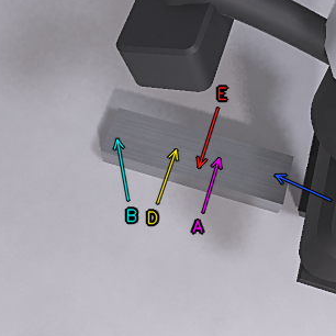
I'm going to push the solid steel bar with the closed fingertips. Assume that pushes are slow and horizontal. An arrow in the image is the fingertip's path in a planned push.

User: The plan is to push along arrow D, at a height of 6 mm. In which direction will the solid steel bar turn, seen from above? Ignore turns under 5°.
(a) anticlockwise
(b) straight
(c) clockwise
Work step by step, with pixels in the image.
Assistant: The push goes from (157, 203) to (176, 150).
In the image, it goes mostly up.
The center of mass is at (195, 159).
The push's line passes left of the center of mass.
Pushing up, left of the center of mass, turns it clockwise.
Answer: c
